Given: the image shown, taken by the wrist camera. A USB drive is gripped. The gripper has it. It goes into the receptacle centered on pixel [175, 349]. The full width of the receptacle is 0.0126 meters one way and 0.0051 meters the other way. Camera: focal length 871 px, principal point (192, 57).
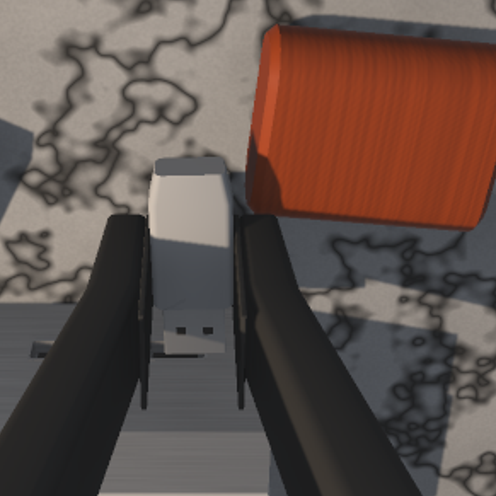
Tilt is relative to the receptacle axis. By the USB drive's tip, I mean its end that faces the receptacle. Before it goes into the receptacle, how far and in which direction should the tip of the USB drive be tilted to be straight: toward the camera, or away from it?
3° away from the camera

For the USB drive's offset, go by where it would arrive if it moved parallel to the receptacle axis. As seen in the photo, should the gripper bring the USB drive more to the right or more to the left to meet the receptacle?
It should bring it more to the left.

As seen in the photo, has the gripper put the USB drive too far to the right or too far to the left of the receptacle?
It has put it too far to the right.

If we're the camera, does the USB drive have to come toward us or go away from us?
away from us

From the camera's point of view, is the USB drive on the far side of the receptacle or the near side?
The near side
